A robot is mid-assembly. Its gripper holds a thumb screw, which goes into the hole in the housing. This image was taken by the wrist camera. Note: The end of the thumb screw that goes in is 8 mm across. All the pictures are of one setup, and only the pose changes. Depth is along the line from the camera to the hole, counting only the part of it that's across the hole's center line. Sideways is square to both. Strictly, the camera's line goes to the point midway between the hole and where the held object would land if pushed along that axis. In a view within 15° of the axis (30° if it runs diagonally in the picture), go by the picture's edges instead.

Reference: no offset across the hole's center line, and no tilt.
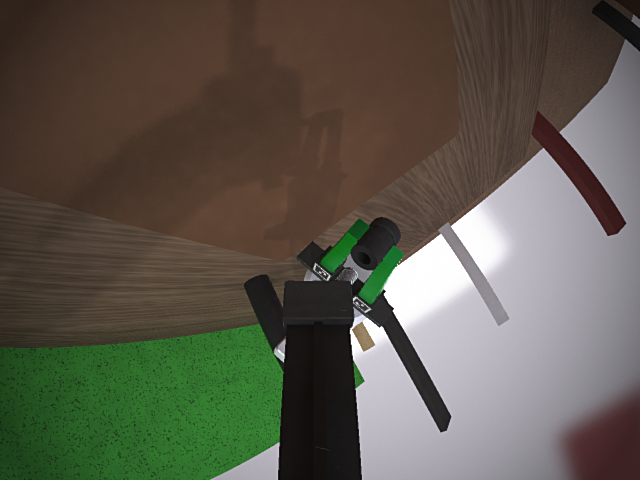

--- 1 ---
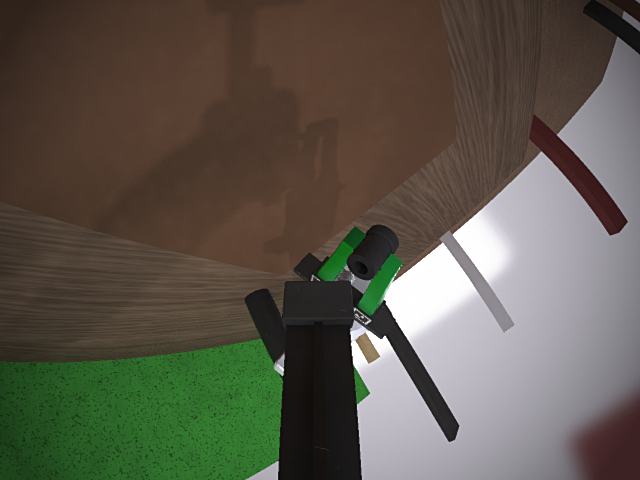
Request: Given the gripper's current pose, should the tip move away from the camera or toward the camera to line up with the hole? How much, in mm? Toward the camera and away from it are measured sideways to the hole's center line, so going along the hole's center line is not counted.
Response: 6 mm toward
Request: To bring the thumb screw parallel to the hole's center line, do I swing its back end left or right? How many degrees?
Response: 1.0° left
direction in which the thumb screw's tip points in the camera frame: [0.55, -0.51, 0.66]

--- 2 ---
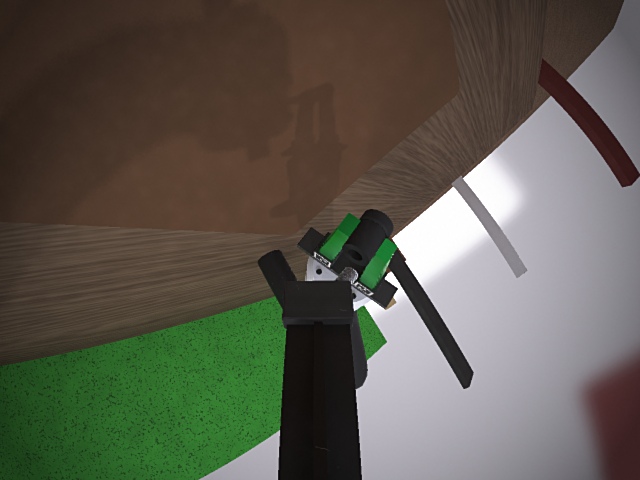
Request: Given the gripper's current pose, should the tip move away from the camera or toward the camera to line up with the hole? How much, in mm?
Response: 1 mm away
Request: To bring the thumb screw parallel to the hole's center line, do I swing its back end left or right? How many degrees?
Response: 4.6° right
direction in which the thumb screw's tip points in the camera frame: [0.61, -0.56, 0.56]

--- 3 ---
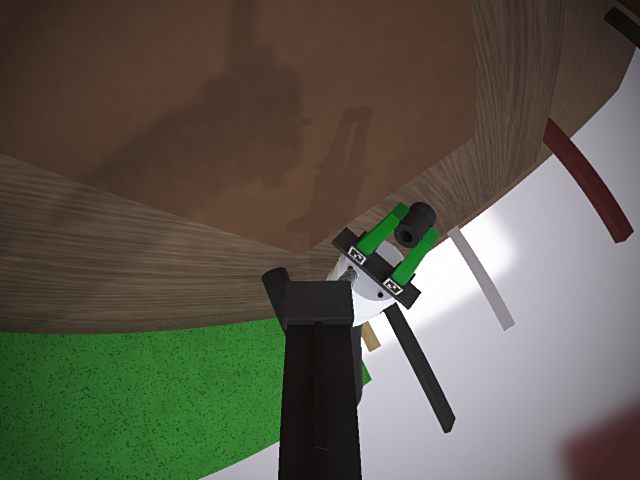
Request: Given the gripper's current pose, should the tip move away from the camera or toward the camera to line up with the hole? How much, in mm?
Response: 3 mm toward
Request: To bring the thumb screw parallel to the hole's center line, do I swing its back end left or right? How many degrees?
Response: 0.0°
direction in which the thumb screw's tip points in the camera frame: [0.64, -0.54, 0.55]

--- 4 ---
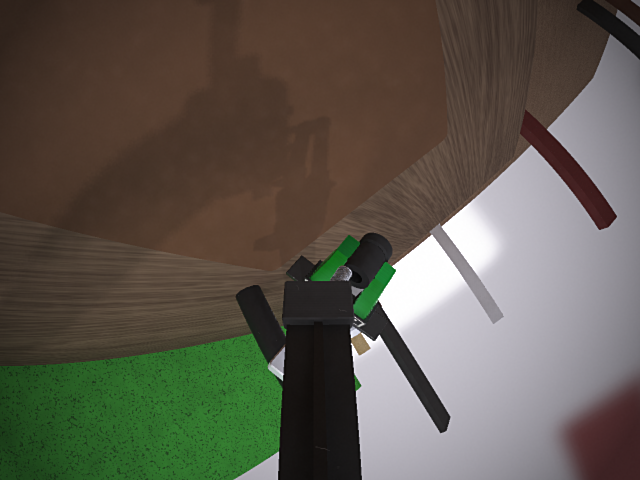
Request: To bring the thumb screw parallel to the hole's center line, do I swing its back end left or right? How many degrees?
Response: 4.2° left
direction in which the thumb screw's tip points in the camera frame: [0.50, -0.59, 0.64]

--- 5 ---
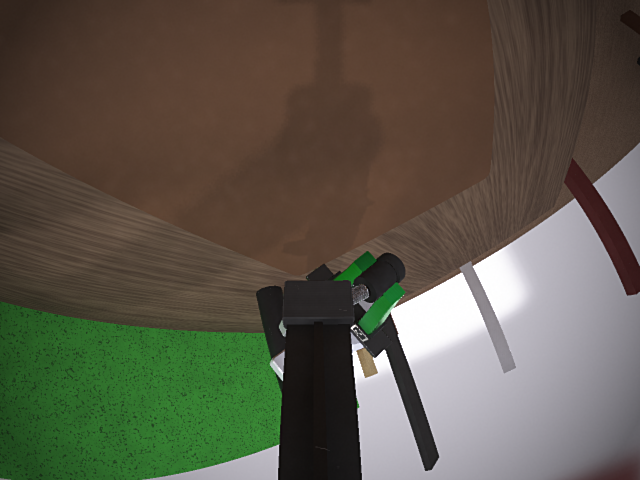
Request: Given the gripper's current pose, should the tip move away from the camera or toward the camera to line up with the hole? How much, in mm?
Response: 8 mm away
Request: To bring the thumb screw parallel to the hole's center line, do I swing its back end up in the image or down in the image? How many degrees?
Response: 11.3° down
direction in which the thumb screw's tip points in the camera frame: [0.84, -0.26, 0.49]

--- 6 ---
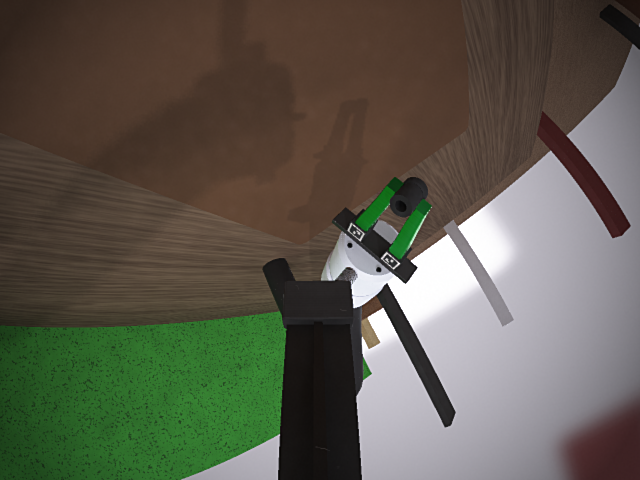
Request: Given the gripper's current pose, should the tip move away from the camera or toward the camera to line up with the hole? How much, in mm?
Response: 1 mm toward
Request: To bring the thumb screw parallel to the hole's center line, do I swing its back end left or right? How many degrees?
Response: 1.6° left
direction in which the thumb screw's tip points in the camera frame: [0.61, -0.56, 0.56]
